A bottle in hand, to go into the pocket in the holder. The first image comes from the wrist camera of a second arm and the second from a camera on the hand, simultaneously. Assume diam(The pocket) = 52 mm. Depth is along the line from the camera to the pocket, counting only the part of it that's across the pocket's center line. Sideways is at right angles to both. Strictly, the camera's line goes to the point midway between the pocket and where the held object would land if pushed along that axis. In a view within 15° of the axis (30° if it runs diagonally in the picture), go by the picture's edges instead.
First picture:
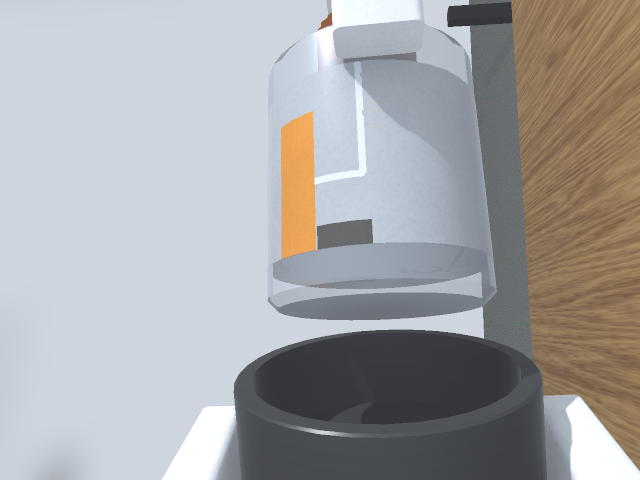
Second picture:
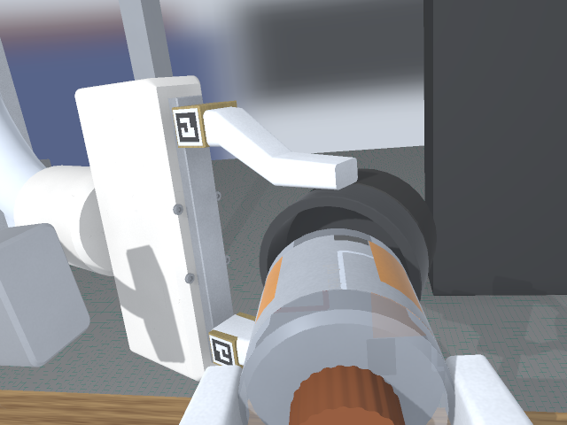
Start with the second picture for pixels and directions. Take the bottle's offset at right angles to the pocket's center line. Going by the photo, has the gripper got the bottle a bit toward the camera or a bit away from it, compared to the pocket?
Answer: A bit toward the camera, 2.1 mm.
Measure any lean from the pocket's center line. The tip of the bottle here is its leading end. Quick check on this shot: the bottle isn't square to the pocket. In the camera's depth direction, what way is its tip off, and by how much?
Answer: Away from the camera, 11°
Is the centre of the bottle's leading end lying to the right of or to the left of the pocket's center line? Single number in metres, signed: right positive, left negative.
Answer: +0.0036
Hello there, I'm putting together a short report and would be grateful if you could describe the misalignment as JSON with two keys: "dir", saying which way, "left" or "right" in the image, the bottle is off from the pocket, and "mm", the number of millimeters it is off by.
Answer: {"dir": "right", "mm": 3.6}
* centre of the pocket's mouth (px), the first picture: [382, 367]
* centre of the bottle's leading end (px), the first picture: [380, 308]
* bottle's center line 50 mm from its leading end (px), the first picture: [368, 93]
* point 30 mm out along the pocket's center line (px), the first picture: [372, 217]
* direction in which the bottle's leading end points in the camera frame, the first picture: [0.02, 0.97, -0.26]
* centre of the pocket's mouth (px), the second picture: [334, 277]
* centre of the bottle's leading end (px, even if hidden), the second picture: [336, 293]
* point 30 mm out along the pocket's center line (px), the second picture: [302, 320]
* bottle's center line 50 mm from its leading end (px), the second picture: [344, 399]
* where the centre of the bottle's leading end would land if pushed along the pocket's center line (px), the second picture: [345, 279]
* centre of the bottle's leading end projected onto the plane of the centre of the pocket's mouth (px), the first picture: [383, 360]
